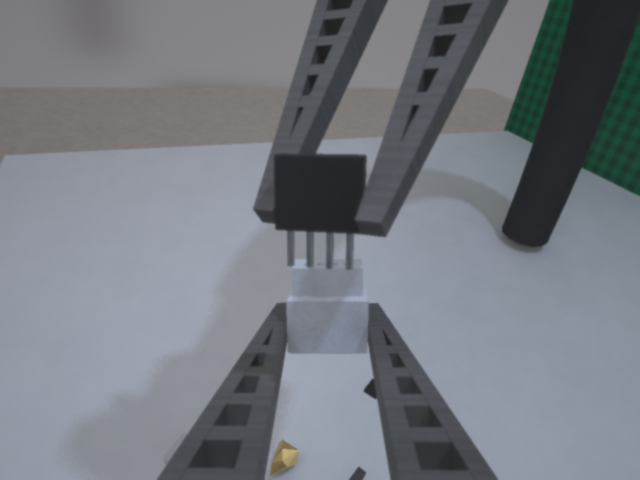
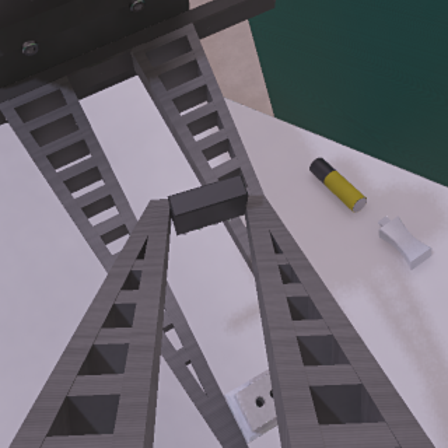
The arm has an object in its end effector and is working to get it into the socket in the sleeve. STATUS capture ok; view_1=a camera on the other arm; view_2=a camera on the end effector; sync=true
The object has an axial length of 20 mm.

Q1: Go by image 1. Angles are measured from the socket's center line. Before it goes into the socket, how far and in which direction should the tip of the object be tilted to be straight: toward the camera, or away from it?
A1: 3° away from the camera

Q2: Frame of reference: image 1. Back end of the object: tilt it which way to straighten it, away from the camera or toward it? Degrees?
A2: Toward the camera, 3°

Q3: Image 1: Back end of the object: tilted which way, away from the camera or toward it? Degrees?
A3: Away from the camera, 3°

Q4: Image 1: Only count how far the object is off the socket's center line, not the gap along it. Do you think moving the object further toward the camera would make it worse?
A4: Yes

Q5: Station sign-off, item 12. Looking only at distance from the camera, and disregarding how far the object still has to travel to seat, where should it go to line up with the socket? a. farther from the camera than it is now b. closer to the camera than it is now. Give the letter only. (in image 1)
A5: a

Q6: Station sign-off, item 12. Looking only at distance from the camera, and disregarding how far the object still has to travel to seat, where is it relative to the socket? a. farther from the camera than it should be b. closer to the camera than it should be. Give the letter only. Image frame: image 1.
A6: b

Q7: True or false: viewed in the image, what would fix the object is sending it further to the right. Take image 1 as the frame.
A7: True

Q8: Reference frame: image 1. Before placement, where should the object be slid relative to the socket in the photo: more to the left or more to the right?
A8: It should be slid more to the right.
